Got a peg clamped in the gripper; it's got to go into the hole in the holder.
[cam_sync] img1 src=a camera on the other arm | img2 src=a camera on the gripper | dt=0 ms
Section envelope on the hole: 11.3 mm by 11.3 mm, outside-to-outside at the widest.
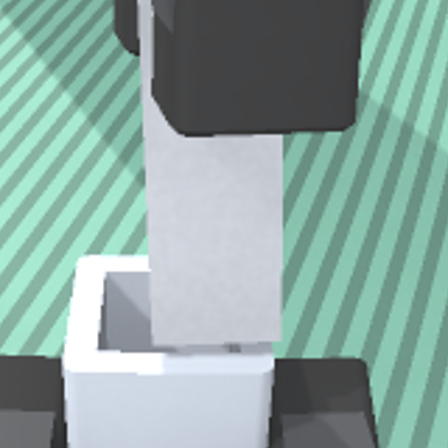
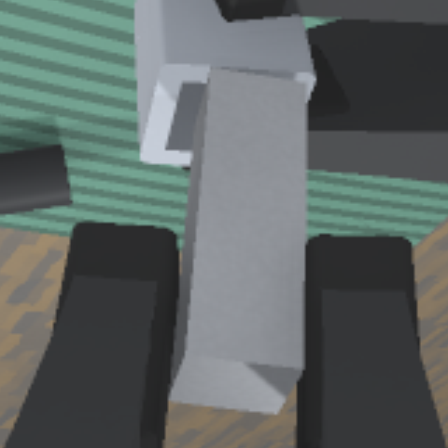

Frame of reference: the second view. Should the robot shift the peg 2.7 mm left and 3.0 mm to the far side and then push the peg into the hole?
Not yet. Tilt the peg's tail end 8° right, pivoting on its tip. Then make that move, and guide it straight in.
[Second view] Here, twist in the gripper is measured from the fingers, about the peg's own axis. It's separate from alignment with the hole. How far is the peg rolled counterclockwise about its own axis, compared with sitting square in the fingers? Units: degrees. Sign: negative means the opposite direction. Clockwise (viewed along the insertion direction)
-10
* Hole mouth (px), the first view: (169, 310)
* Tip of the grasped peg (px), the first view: (214, 313)
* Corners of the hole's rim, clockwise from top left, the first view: (105, 271), (233, 272), (240, 352), (96, 351)
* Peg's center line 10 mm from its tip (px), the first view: (212, 200)
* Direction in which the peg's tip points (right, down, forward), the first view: [0.04, 0.97, 0.25]
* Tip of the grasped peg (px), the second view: (249, 105)
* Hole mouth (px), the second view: (225, 120)
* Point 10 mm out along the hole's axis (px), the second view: (234, 194)
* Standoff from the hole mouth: 1.0 mm
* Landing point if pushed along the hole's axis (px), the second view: (248, 98)
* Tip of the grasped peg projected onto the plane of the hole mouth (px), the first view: (213, 322)
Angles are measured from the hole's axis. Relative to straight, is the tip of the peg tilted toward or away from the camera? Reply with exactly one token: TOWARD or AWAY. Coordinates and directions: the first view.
TOWARD
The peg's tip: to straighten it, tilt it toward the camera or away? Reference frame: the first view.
Away, by 8°.
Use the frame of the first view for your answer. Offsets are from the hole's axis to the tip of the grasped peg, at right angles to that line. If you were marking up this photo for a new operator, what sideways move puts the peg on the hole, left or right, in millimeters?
Left, 3.7 mm
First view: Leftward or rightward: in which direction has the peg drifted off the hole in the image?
Rightward
